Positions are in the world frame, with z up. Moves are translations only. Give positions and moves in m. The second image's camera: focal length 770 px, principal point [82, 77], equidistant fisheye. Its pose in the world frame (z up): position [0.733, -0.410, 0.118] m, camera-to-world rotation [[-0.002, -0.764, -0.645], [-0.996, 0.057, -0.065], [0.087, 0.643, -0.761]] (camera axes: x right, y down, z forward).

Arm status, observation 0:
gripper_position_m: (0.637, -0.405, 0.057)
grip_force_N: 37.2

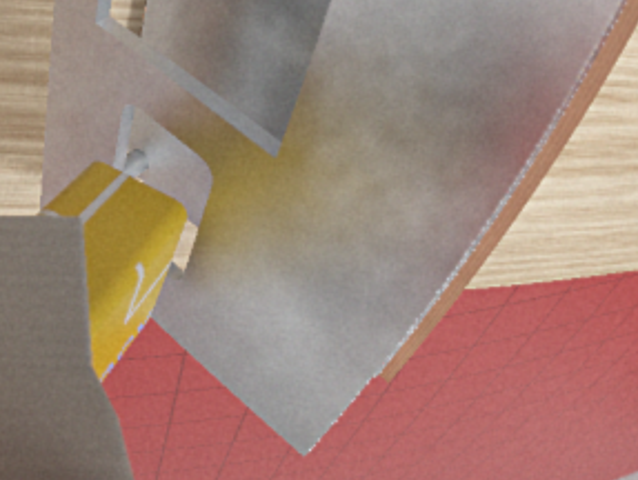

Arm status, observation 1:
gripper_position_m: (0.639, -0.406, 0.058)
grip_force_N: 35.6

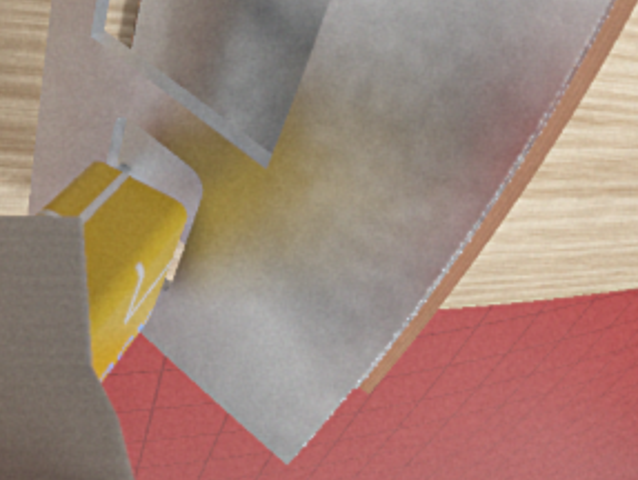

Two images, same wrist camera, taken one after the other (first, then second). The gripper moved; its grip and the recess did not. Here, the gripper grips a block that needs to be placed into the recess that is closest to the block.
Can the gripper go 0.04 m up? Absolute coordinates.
(0.639, -0.406, 0.098)
